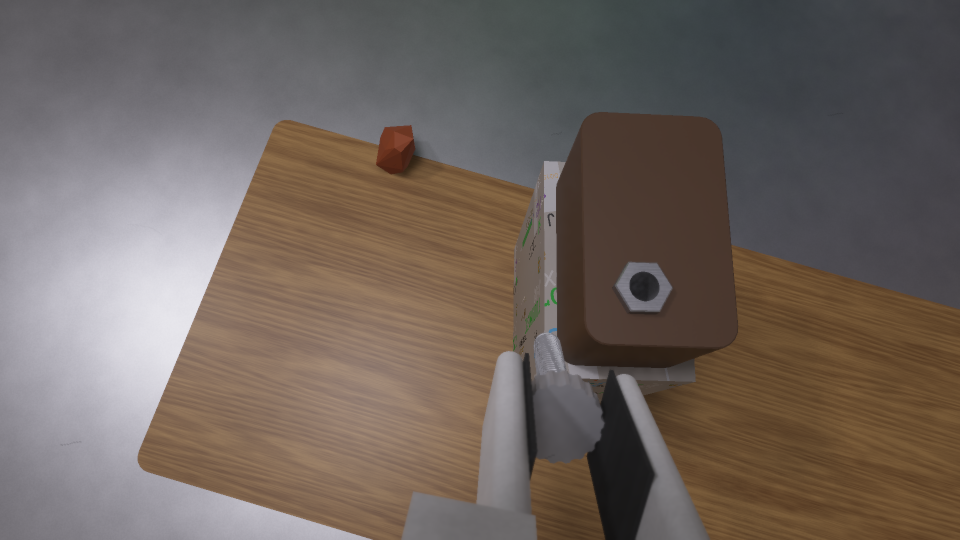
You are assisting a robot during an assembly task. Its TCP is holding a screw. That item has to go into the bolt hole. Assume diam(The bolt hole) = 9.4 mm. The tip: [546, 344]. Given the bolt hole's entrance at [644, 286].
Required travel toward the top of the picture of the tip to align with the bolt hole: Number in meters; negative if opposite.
0.018

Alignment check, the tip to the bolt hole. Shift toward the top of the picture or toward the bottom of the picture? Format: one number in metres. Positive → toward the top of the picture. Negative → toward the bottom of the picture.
0.018

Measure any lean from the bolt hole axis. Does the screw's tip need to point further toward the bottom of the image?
Yes

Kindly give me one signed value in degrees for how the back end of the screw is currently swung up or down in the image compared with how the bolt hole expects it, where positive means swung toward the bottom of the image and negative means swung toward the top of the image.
+30°

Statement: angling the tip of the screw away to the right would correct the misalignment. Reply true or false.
false

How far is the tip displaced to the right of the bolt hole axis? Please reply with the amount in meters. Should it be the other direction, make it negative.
-0.031
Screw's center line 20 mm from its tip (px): [551, 372]
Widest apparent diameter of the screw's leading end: 26 px
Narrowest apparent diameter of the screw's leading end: 25 px
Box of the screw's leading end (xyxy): [533, 332, 560, 356]
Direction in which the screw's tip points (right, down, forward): [0.04, -0.25, 0.97]
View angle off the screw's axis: 21°
